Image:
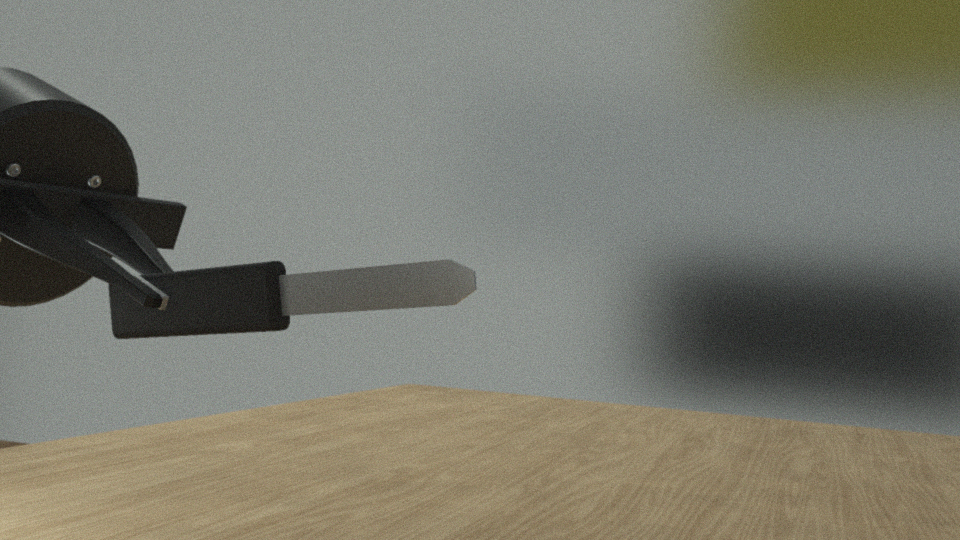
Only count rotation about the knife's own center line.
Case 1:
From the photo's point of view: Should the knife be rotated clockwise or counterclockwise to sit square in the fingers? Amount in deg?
6° clockwise

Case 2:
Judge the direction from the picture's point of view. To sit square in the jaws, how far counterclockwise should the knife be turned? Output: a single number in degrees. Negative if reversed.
-6
